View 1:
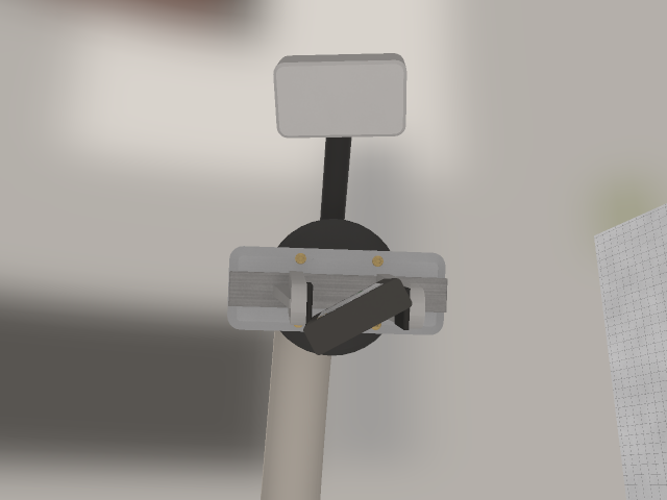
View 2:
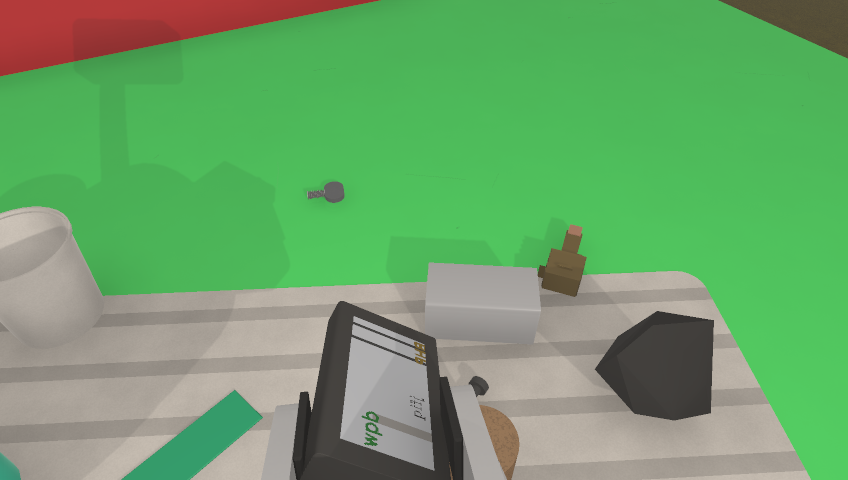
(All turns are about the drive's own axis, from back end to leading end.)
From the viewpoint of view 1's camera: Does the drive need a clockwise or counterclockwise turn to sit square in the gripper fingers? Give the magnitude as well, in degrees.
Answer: 30 deg clockwise
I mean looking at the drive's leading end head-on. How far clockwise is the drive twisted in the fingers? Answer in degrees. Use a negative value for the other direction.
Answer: -30
